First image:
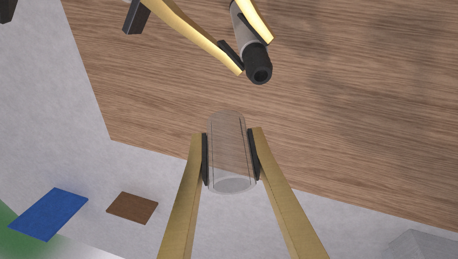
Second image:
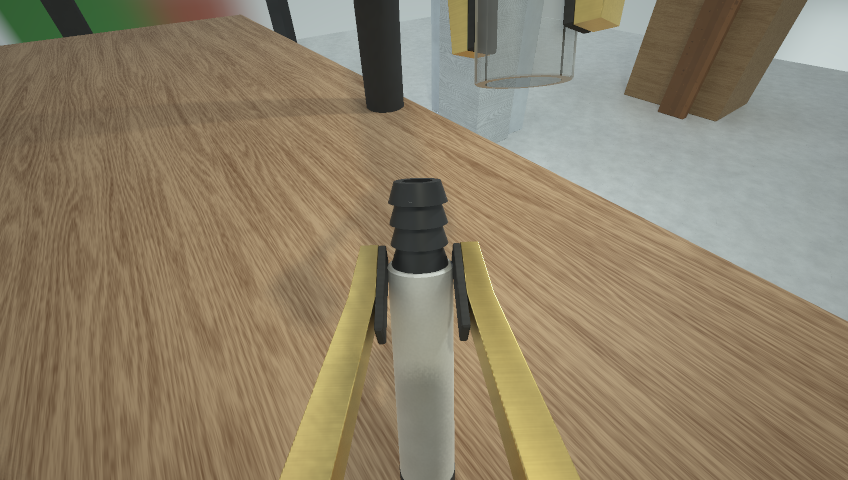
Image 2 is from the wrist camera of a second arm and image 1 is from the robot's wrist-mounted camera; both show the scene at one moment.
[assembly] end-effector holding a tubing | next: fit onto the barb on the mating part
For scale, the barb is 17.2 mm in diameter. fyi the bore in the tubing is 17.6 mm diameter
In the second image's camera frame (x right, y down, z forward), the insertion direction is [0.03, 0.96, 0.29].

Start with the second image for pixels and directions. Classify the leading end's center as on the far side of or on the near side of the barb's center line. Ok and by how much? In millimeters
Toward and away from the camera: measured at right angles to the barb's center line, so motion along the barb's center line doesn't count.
6 mm to the near side
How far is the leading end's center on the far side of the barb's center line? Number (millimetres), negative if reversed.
-6
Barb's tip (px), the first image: (261, 76)
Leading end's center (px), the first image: (225, 122)
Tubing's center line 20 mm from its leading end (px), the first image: (228, 151)
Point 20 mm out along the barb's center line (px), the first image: (267, 98)
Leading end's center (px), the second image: (522, 82)
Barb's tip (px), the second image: (417, 180)
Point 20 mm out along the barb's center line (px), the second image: (414, 105)
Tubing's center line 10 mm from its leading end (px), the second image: (524, 35)
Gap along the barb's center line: 24 mm
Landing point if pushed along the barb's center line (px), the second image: (517, 181)
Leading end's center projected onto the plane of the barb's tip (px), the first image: (223, 96)
